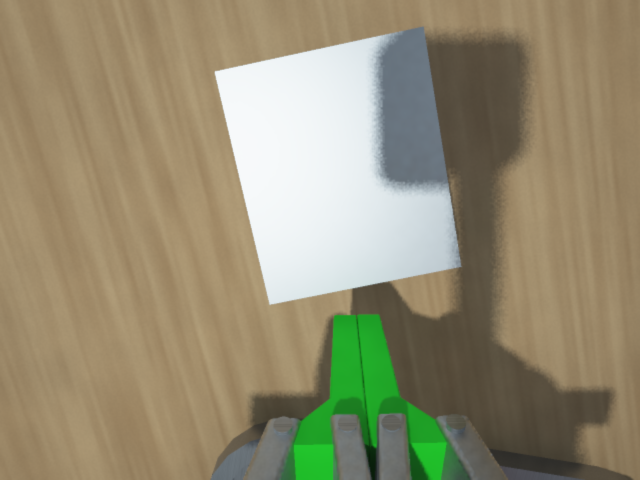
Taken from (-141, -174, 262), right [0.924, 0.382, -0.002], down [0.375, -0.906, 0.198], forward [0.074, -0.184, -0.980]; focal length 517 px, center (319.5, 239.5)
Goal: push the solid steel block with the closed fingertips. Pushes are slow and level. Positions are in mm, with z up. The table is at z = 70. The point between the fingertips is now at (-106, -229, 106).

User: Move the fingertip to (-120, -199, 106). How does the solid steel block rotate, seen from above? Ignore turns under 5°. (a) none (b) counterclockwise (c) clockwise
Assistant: a

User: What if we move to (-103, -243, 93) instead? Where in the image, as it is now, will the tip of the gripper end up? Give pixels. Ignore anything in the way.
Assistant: (346, 361)

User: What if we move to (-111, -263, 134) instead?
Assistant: (297, 478)

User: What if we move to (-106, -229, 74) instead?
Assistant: (351, 307)

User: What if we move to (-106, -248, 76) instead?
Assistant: (331, 352)

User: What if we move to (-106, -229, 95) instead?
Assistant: (354, 326)

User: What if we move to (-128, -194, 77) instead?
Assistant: (333, 199)

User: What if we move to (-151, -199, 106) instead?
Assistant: (257, 199)
